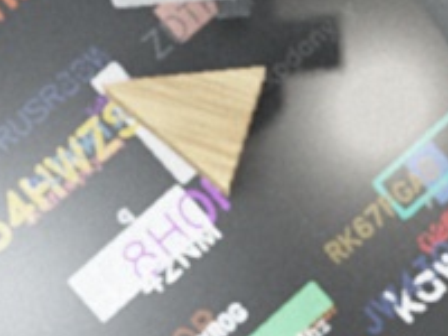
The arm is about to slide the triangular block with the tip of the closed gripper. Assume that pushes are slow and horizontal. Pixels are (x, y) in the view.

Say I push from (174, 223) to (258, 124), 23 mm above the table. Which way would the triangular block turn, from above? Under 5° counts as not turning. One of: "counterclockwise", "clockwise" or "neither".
counterclockwise
